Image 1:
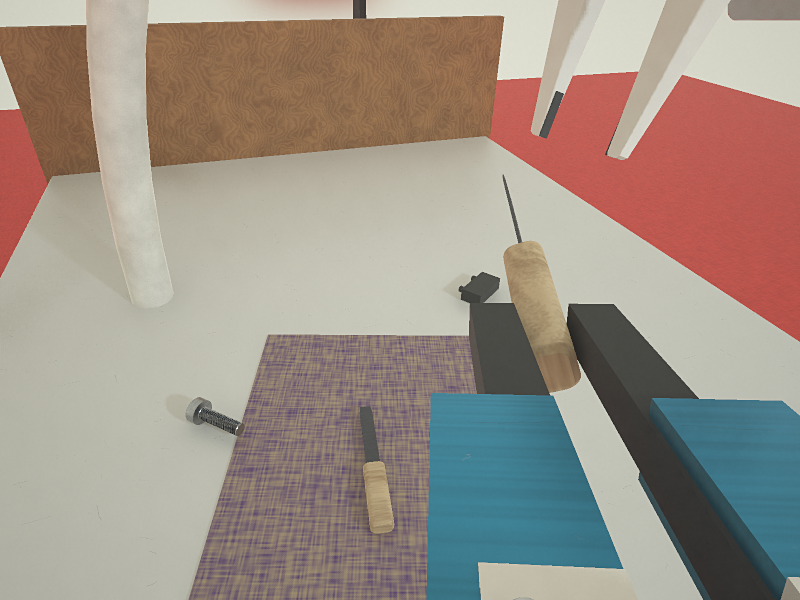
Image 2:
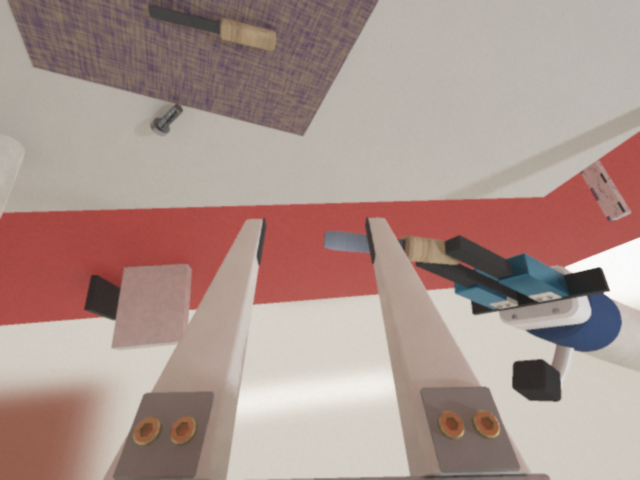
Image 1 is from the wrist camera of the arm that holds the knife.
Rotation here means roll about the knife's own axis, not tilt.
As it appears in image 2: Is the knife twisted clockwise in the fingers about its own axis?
Yes
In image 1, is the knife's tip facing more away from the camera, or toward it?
Away
